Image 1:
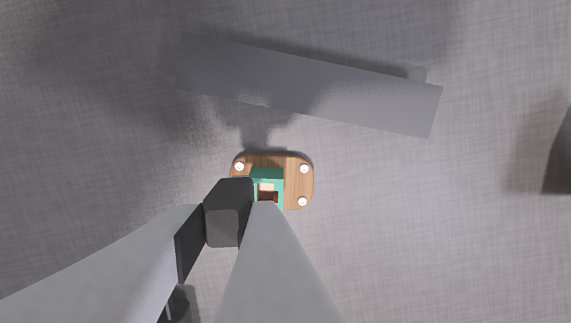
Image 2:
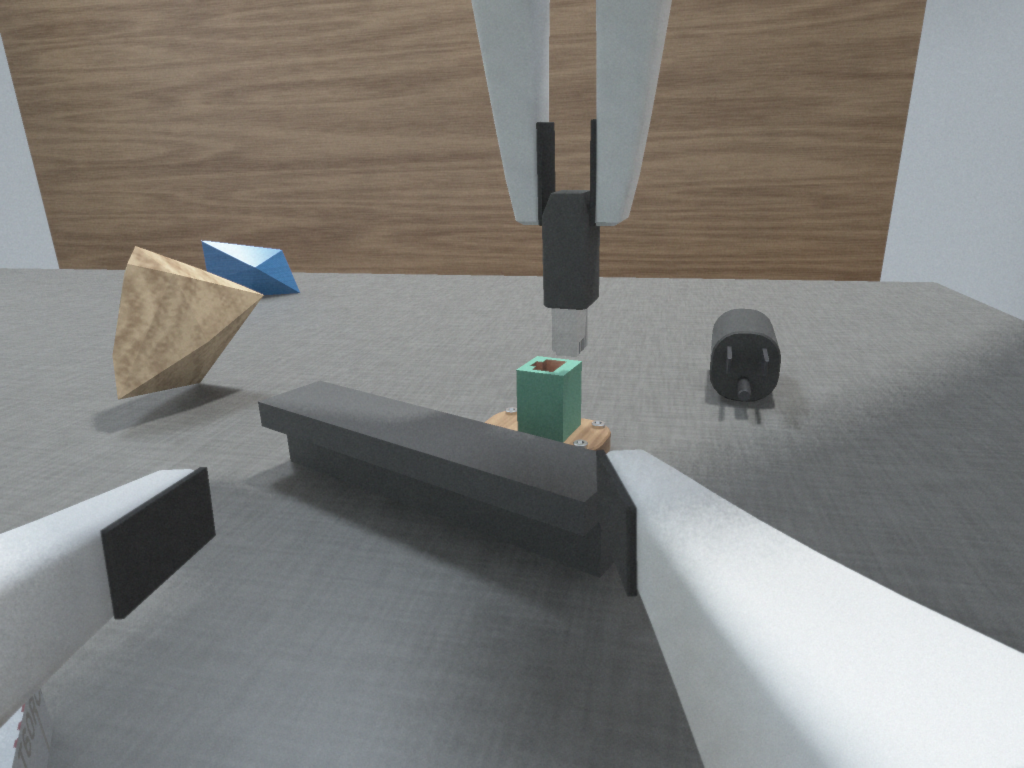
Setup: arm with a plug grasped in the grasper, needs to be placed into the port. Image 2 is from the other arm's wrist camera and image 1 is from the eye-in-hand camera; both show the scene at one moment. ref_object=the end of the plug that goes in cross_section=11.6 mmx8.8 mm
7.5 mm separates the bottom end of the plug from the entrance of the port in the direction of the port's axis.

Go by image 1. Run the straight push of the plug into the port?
No. Tilt the plug's tail end 3 degrees to the far side, pivoting on its tip. Twist it 5 degrees clockwise, as seen from its tail end. Shift the plug 1.08 cm right and 0.36 cm to the far side. Then push it straight in.
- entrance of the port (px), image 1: [265, 196]
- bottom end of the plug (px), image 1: [241, 188]
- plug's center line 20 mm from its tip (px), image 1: [235, 202]
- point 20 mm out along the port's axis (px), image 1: [262, 213]
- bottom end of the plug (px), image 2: [572, 350]
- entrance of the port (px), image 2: [549, 365]
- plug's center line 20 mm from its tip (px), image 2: [571, 285]
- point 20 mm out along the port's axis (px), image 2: [549, 304]
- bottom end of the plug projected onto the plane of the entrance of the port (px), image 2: [571, 374]
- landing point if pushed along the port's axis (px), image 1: [243, 183]
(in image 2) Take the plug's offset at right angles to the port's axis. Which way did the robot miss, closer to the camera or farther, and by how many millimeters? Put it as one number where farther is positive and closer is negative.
-9.0 mm
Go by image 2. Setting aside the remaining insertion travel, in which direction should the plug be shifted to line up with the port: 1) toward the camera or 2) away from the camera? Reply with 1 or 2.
2
